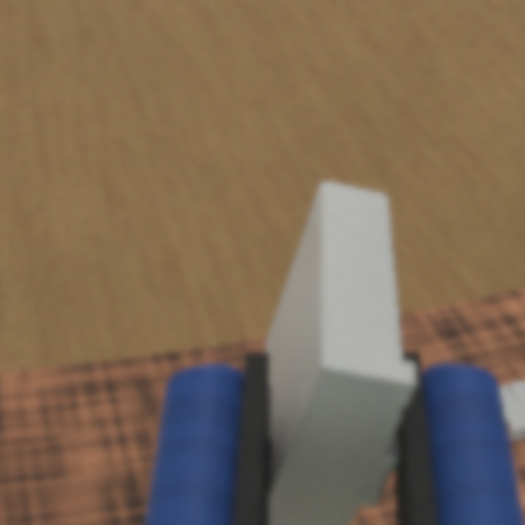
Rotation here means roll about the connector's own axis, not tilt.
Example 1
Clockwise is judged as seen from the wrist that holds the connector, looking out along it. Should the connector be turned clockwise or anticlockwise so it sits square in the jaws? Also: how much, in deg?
anticlockwise, 15 deg

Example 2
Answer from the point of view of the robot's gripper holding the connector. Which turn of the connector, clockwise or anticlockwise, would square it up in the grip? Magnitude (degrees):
anticlockwise, 15 deg

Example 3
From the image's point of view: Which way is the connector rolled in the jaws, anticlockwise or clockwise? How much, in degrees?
clockwise, 15 deg

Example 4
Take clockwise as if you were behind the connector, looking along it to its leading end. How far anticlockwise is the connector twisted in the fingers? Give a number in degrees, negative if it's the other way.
-15
